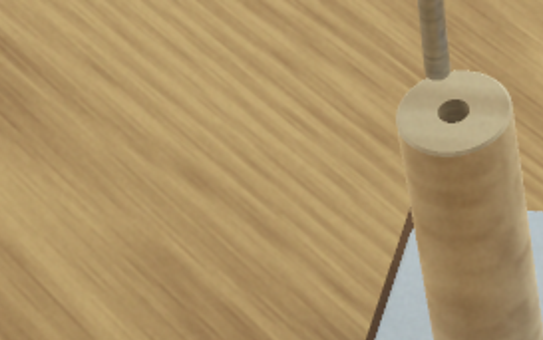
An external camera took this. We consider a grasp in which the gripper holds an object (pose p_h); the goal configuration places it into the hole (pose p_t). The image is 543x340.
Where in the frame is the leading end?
(437, 72)
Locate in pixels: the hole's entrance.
(453, 111)
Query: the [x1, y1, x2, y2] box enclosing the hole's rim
[437, 99, 469, 123]
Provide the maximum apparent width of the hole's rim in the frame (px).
33
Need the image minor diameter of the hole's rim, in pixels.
23
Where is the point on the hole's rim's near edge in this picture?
(455, 122)
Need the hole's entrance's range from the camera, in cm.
50.8 cm
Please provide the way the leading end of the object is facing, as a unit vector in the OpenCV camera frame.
[0.22, 0.51, 0.83]
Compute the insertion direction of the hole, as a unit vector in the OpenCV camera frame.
[0.26, 0.58, 0.77]
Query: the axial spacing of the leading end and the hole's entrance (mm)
6
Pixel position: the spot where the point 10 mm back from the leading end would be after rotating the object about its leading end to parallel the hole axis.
(428, 15)
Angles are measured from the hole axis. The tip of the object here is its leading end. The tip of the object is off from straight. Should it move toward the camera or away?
toward
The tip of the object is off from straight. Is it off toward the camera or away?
away
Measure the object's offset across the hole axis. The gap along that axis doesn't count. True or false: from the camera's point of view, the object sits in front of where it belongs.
False
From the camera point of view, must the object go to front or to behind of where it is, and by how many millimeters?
To front, 2 mm
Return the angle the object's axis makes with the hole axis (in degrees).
5.7
